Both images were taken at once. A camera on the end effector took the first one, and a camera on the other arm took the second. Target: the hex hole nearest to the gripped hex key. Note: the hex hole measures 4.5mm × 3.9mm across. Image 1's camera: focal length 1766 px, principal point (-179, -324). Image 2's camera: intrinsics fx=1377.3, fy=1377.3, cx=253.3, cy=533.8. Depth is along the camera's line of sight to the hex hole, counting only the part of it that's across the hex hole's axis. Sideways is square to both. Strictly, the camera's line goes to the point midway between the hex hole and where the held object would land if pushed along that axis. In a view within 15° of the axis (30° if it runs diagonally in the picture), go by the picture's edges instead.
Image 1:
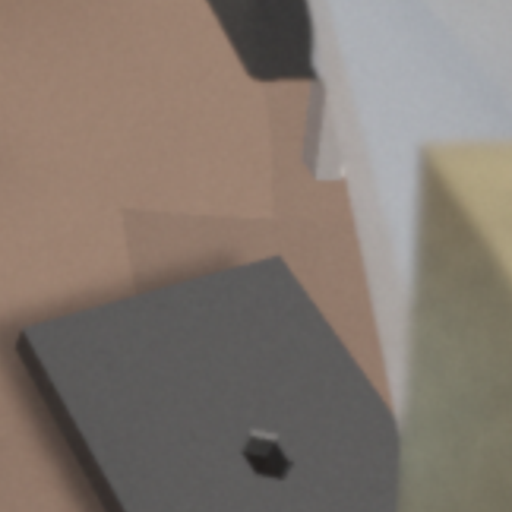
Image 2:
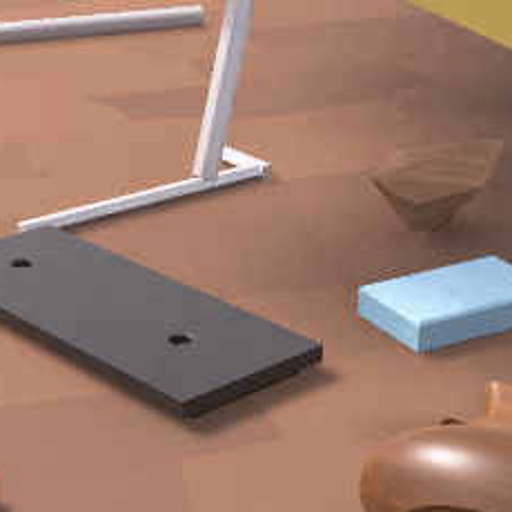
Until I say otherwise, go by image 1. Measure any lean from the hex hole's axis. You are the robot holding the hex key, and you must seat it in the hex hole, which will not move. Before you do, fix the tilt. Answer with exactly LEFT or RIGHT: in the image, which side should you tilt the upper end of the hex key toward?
RIGHT

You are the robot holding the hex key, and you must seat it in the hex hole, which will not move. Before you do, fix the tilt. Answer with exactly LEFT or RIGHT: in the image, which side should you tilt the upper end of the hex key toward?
RIGHT

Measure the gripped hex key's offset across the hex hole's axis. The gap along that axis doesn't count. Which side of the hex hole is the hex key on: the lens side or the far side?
the far side

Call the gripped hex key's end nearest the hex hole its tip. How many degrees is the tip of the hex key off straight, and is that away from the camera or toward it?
16°, away from the camera

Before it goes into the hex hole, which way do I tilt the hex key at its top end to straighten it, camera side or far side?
Far side

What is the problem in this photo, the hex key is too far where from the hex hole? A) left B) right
A
